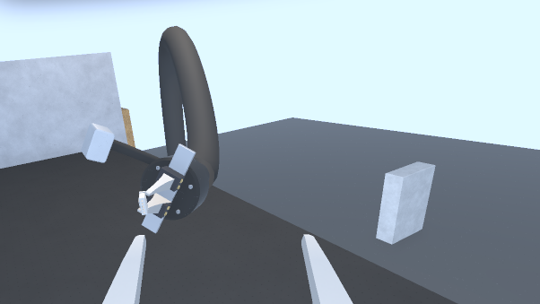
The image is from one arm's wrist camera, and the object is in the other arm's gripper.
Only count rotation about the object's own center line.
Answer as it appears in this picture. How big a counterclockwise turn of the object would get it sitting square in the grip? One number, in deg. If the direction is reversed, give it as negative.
-31.6
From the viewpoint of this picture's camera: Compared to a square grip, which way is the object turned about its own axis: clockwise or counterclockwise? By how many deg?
Counterclockwise, 31.6°
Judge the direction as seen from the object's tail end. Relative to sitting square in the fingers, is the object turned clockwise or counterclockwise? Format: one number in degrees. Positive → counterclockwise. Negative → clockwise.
-31.6
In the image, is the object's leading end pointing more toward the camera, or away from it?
Toward
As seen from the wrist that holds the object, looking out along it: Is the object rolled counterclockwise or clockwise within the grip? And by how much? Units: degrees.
Clockwise, 31.6°
